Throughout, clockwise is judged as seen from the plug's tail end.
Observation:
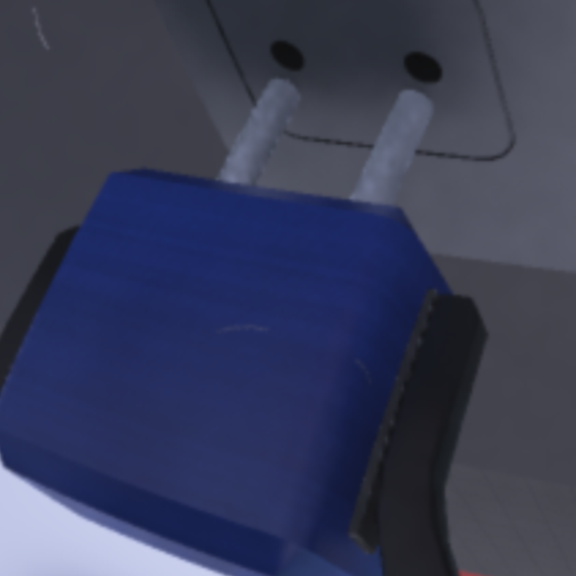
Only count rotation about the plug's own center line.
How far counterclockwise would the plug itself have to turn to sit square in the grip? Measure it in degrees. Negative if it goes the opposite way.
-4
